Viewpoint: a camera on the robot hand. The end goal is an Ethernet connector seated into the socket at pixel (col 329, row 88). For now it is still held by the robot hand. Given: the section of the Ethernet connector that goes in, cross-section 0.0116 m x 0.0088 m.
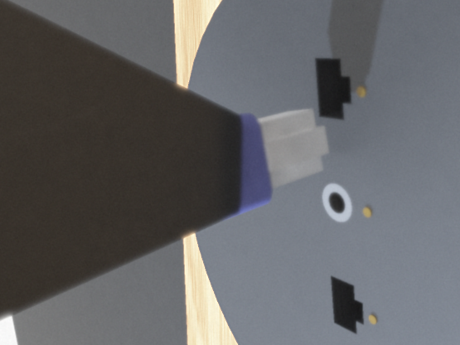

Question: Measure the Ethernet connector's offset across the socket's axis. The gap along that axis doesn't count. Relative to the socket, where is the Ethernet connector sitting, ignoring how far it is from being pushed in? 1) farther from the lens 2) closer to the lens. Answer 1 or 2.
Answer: 1
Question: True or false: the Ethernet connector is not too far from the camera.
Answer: False
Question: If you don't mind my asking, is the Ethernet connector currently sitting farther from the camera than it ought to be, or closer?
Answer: farther
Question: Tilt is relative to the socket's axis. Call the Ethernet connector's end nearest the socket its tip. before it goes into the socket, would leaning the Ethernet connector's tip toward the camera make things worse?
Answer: no
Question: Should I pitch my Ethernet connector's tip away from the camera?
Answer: No.
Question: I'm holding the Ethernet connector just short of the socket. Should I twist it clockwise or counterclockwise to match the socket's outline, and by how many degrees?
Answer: Clockwise, 9 degrees.
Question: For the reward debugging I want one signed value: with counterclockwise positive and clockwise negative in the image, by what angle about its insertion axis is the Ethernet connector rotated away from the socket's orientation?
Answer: 9°
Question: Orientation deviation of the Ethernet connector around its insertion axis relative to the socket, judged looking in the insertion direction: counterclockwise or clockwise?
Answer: counterclockwise
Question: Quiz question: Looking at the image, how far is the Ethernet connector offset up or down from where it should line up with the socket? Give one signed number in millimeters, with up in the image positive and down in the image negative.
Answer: -8.3 mm
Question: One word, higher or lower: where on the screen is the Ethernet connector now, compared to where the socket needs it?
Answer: lower
